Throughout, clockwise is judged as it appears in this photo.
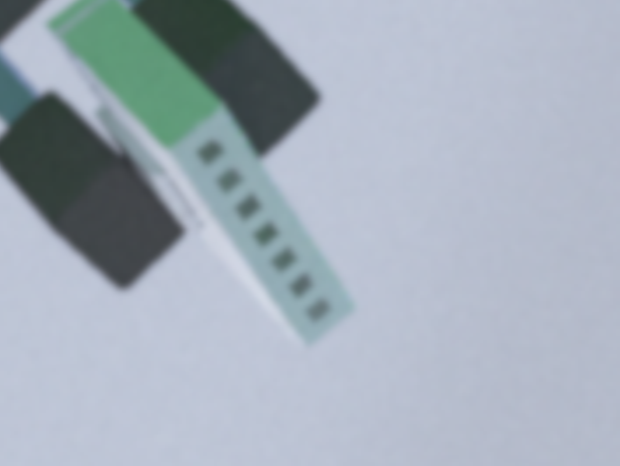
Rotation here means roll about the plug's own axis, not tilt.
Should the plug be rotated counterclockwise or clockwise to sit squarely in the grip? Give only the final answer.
Counterclockwise
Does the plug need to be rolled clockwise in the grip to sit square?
No
